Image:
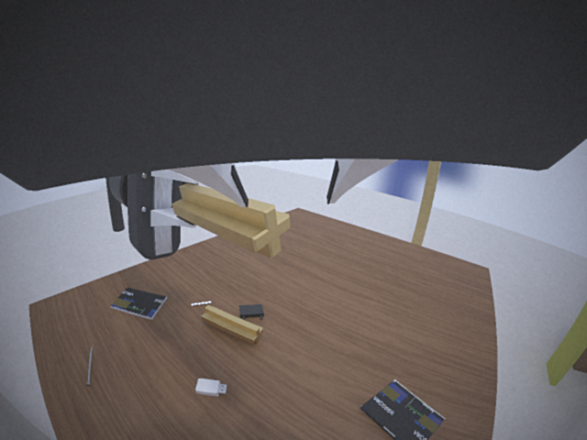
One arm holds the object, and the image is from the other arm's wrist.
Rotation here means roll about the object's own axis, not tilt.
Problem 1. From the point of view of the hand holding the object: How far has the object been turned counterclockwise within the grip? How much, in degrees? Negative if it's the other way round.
-19
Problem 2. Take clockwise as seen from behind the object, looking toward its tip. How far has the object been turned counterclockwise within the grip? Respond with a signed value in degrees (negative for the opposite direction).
-19
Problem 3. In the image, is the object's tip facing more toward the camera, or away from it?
Toward
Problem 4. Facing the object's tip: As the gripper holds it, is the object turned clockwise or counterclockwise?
Counterclockwise
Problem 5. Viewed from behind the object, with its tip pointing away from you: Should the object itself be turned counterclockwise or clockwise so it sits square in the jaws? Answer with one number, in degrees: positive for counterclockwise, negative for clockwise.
19
